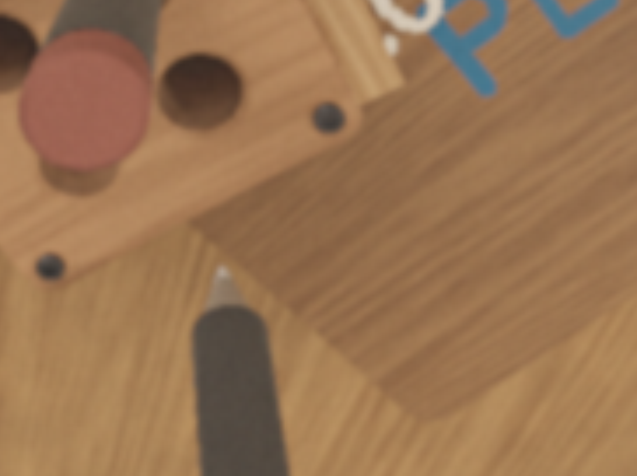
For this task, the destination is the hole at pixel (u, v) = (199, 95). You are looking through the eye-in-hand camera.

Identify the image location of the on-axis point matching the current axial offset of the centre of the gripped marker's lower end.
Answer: (199, 98)
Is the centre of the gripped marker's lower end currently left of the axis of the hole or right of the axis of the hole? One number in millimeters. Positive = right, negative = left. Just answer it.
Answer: +2
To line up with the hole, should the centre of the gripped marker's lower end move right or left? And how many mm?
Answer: Left, 2 mm
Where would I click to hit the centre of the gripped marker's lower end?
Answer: (222, 269)
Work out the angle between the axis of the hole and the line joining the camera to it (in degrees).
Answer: 21°
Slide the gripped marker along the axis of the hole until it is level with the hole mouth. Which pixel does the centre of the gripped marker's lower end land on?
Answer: (222, 265)
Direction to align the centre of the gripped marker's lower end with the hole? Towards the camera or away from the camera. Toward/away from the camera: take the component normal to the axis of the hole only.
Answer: Towards
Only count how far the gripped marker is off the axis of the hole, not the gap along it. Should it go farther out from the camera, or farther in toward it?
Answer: Farther in toward the camera, 34 mm.
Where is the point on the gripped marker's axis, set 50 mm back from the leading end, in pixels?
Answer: (244, 470)
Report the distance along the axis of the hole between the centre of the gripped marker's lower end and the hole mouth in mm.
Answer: 2 mm
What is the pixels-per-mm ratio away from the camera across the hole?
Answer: 5.4
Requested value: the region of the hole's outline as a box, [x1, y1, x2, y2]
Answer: [155, 55, 243, 133]
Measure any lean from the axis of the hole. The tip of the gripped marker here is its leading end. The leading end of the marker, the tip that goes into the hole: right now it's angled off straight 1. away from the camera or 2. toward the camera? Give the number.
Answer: 2
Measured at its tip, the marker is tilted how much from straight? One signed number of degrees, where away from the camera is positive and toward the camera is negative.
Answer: -4°
